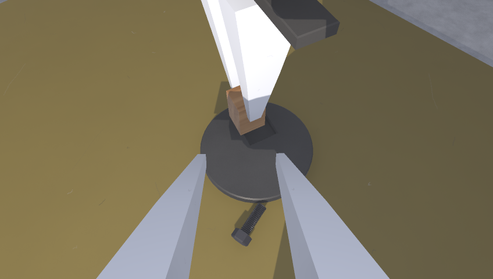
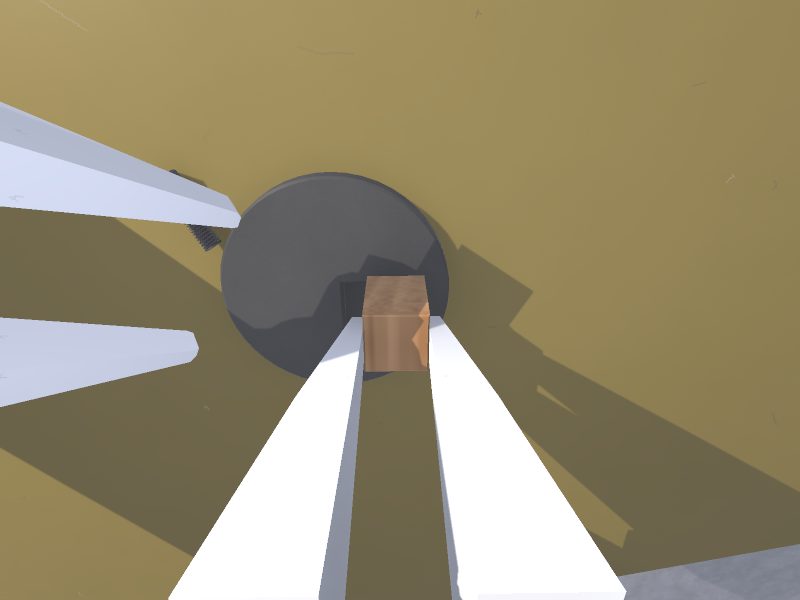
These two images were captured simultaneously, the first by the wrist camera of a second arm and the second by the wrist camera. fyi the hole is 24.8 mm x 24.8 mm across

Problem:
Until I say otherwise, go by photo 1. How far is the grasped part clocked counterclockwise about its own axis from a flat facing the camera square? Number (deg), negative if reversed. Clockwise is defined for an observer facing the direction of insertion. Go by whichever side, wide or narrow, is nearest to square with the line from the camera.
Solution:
24

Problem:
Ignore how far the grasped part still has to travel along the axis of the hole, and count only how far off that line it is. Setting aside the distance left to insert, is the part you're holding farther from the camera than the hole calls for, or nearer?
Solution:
Farther

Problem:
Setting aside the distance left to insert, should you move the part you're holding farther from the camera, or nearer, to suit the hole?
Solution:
Nearer

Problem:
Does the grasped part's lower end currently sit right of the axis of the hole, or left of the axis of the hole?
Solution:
Left

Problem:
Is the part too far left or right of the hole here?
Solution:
left

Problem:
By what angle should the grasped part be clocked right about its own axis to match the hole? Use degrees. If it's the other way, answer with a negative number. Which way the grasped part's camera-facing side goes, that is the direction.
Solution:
0

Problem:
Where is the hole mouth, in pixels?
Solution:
(257, 127)

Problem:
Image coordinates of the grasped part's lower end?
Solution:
(246, 120)

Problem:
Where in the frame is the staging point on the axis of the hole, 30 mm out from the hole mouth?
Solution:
(257, 106)

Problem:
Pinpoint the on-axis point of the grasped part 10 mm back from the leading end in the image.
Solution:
(246, 113)

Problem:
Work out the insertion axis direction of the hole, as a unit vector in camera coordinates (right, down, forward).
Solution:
[0.03, 0.49, 0.87]

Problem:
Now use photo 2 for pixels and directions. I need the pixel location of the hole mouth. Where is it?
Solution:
(373, 310)

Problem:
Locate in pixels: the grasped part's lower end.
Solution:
(395, 300)

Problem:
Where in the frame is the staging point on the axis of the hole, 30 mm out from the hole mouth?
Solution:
(370, 348)

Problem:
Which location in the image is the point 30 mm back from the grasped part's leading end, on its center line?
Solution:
(396, 337)

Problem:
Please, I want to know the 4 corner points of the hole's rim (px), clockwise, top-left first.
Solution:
(342, 284), (402, 283), (402, 335), (346, 335)

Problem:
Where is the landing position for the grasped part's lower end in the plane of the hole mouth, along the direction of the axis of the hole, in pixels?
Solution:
(395, 299)

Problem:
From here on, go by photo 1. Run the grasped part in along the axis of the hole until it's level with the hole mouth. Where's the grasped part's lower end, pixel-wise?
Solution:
(246, 121)

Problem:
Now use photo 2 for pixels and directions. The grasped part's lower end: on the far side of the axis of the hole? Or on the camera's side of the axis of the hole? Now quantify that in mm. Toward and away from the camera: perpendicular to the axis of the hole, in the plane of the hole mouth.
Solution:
Camera's side, 6 mm

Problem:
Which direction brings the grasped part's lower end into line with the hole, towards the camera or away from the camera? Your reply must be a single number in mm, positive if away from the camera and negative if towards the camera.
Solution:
6
